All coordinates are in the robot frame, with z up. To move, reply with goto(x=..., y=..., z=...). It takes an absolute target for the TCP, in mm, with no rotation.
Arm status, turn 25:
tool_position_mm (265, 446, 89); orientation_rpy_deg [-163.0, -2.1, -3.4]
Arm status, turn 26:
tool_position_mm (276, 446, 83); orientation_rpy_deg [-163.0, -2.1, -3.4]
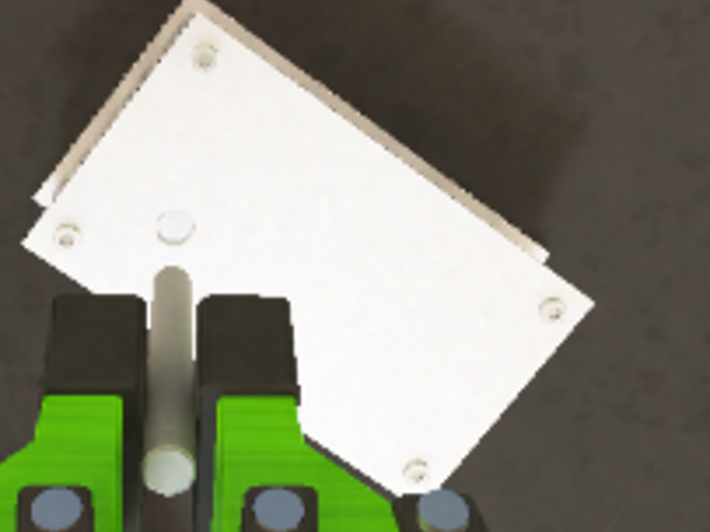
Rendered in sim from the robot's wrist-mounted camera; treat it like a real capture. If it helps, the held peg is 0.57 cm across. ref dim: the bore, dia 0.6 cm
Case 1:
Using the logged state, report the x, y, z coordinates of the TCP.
(276, 446, 83)
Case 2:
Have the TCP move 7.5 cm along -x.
goto(x=201, y=446, z=83)
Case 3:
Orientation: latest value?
[-163.0, -2.1, -3.4]
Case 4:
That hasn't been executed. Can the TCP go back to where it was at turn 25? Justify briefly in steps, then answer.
Now at (276, 446, 83)
Move by (-11, 0, 6)
x: 276 - 11 = 265
y: 446 + 0 = 446
z: 83 + 6 = 89
=> goto(x=265, y=446, z=89)
